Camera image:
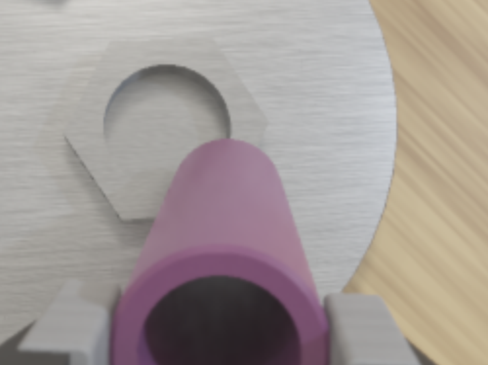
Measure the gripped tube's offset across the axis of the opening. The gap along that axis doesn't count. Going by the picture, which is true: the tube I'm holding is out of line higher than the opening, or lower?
lower

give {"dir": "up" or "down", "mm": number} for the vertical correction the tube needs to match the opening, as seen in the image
{"dir": "up", "mm": 18.7}

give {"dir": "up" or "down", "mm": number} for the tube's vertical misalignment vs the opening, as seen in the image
{"dir": "down", "mm": 18.7}

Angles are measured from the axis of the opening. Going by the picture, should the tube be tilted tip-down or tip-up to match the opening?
tip-down

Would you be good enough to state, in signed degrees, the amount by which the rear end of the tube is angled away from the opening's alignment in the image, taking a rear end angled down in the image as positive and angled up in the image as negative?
+16°

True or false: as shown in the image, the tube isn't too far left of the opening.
True

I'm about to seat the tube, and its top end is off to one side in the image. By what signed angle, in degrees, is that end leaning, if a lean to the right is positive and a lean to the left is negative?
-7°

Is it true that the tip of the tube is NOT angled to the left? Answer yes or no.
yes

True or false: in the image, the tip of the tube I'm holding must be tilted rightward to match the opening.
False
